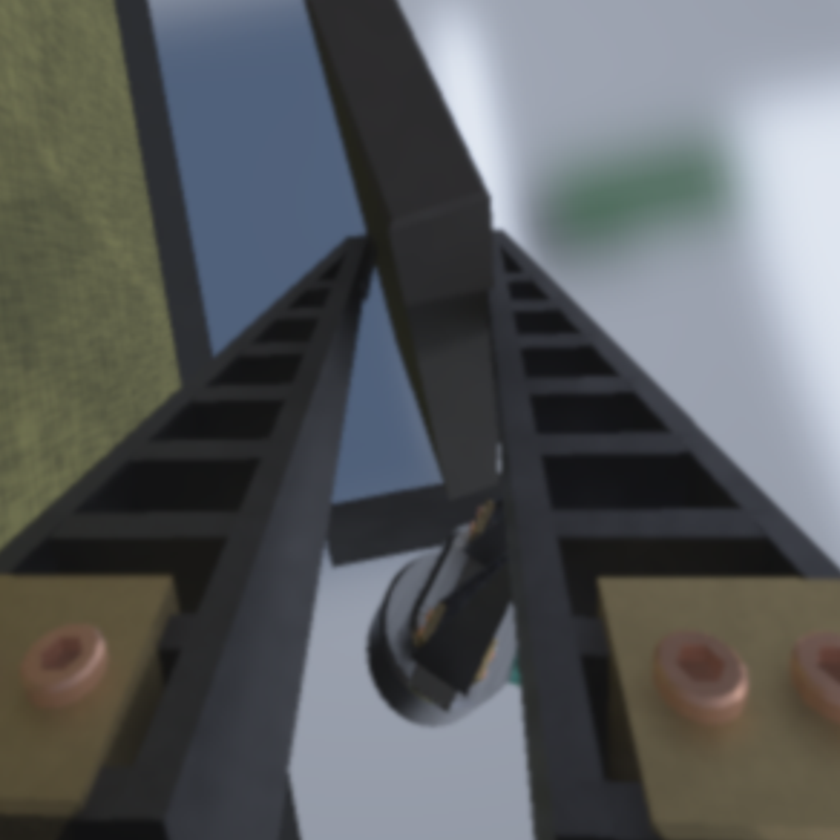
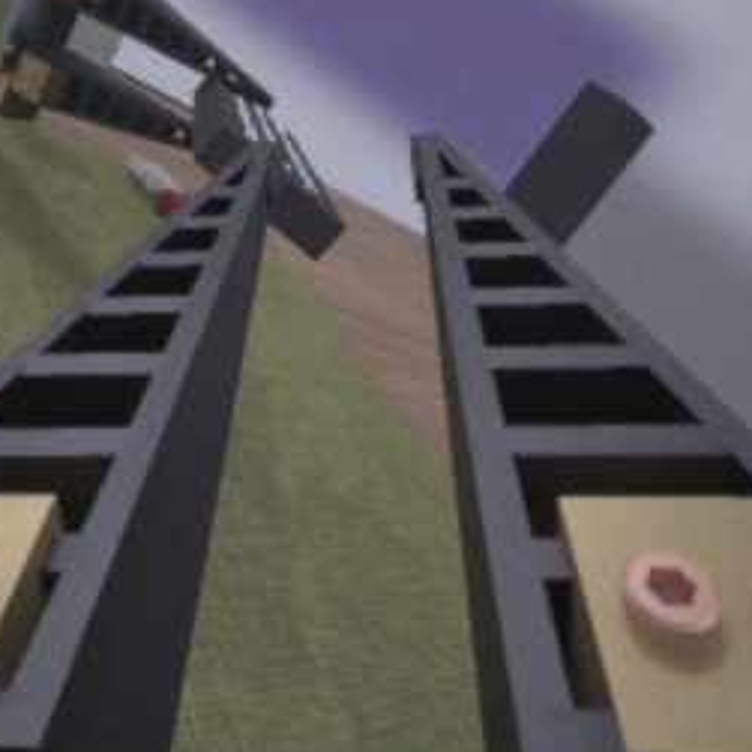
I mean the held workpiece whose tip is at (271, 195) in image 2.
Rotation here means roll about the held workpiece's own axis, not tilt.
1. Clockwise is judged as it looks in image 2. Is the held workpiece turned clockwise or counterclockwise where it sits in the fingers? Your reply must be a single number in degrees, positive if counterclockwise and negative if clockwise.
-18
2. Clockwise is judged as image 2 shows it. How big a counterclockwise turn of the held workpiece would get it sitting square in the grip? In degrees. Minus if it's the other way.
18
